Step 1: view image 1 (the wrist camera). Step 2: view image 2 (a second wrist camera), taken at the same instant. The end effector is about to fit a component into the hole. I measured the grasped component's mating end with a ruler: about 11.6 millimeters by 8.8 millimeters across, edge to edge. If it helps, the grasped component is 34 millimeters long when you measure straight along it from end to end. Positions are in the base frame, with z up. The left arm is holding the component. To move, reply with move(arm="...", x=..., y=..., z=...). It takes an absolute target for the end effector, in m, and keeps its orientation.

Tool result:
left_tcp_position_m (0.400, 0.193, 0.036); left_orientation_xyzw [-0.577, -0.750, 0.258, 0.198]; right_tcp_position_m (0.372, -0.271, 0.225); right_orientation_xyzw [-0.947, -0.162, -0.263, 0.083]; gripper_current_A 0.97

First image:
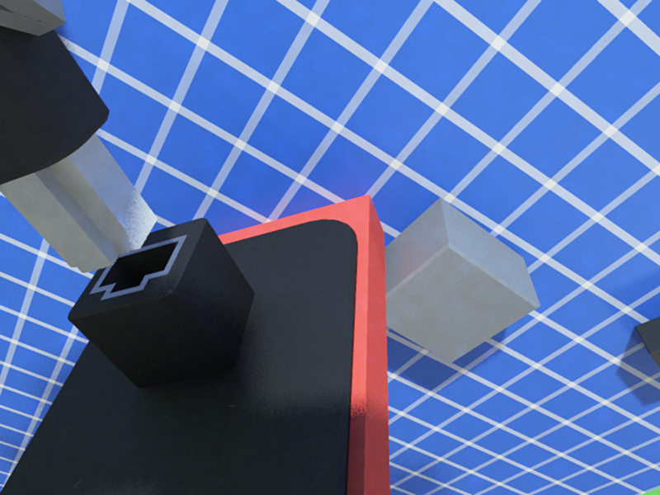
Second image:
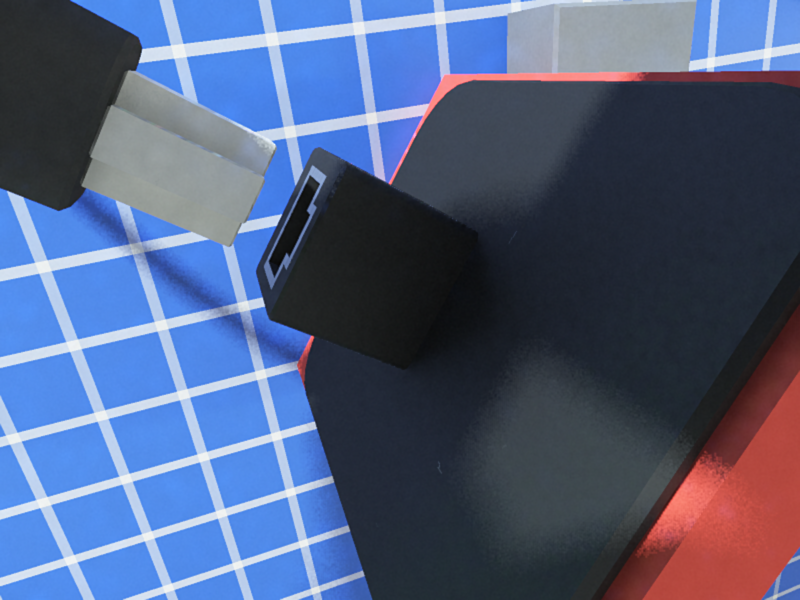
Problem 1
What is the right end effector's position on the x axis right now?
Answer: 0.372 m
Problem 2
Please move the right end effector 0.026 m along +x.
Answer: move(arm="right", x=0.398, y=-0.271, z=0.225)
